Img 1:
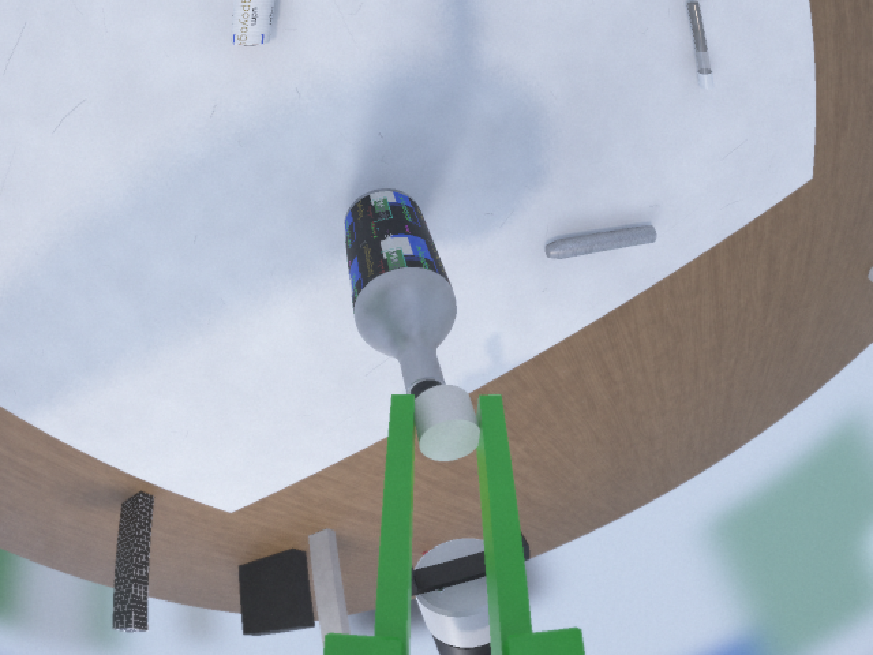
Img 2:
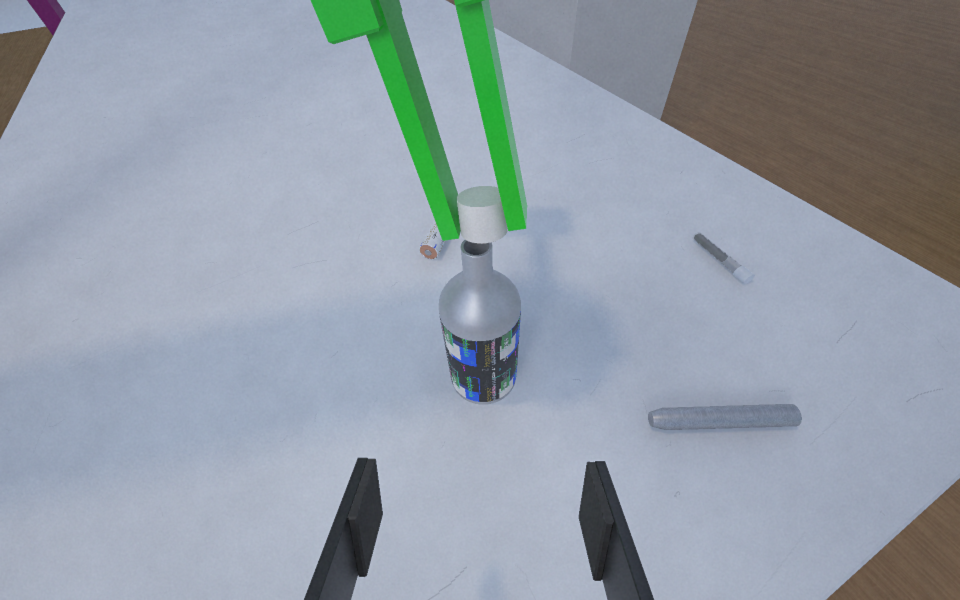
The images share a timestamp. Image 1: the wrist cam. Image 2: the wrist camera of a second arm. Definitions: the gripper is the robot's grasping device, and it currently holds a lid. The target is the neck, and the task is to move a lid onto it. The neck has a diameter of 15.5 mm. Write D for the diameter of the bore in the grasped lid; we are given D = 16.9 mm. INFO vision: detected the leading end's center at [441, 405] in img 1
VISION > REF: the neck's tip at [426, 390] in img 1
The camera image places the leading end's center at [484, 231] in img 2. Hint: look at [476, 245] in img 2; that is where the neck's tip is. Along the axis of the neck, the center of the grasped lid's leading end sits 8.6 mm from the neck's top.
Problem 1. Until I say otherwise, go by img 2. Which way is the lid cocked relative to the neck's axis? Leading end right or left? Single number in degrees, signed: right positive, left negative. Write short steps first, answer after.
Leading end at [484, 231]
10 mm back along its center line: [482, 212]
If it were straight, that would be at [483, 214]
The difference has a component of 0.8 px left
At about 2.22 px/mm, that's 0.8 / 2.22 = 0.4 mm
Its tail end leans asin(0.4 / 10) = 2° that way, so its leading end points right
Final answer: 2

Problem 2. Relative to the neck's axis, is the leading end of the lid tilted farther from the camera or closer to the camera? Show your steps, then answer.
If it were straight, the lid would be seen about 50° from end-on
It's seen about 61° from end-on
Its tail end leans 61 - 50 = 11° farther from the camera, so its leading end points closer to the camera
Final answer: closer

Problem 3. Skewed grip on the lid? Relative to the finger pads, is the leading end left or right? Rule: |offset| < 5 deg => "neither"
left

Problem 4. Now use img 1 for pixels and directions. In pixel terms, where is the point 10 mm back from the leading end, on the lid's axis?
[446, 425]

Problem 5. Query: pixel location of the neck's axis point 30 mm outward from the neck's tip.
[444, 458]

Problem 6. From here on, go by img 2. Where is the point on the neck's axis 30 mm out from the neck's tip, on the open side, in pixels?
[473, 193]

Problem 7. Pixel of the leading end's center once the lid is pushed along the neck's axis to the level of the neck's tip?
[484, 245]

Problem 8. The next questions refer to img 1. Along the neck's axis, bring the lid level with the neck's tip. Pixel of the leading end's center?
[436, 387]

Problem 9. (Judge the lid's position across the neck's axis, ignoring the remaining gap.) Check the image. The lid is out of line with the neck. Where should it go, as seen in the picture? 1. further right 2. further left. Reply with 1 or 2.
2

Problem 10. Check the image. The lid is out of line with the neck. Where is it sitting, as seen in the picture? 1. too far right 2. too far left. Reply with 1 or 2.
1

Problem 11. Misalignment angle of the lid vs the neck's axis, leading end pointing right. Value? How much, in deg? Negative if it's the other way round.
2
